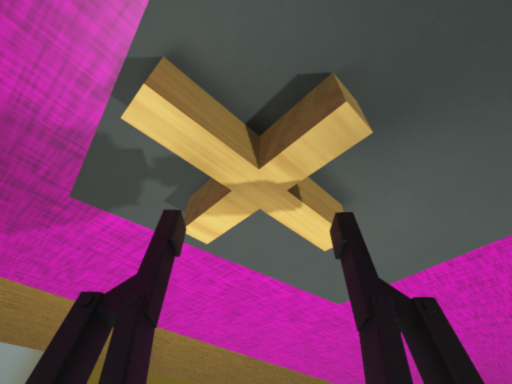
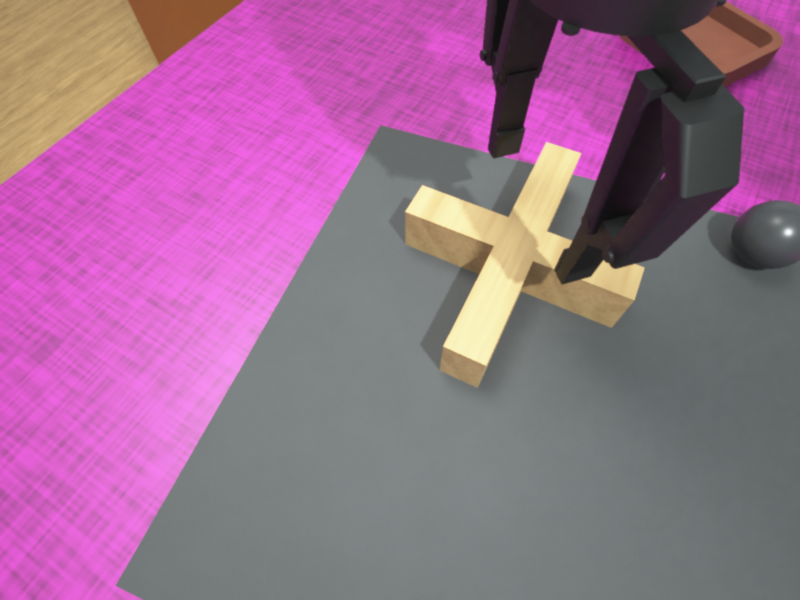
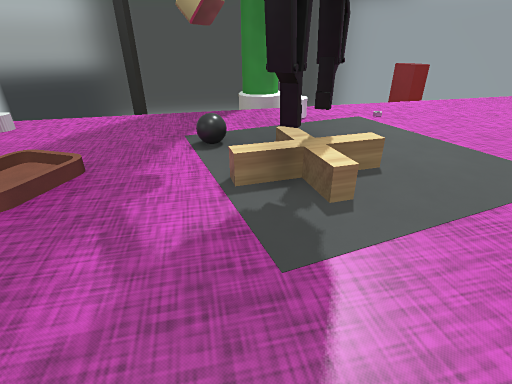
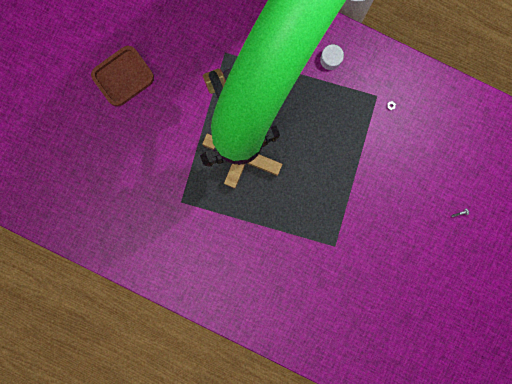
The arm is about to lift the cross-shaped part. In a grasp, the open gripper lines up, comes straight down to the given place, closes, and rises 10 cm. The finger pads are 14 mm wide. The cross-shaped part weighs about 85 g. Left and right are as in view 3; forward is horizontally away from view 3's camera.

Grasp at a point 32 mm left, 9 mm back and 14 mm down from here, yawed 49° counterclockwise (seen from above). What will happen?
The fingers miss it, and close on air.
